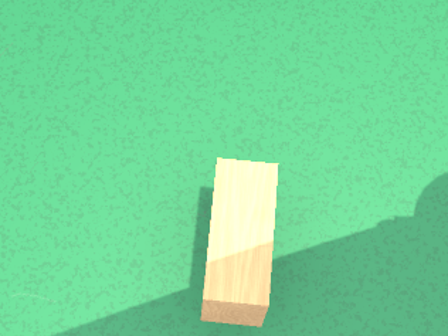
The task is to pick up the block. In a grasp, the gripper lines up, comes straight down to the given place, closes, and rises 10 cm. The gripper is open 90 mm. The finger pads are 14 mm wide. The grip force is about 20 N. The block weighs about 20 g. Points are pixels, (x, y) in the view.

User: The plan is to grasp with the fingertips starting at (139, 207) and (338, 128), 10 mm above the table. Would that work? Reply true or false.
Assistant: false
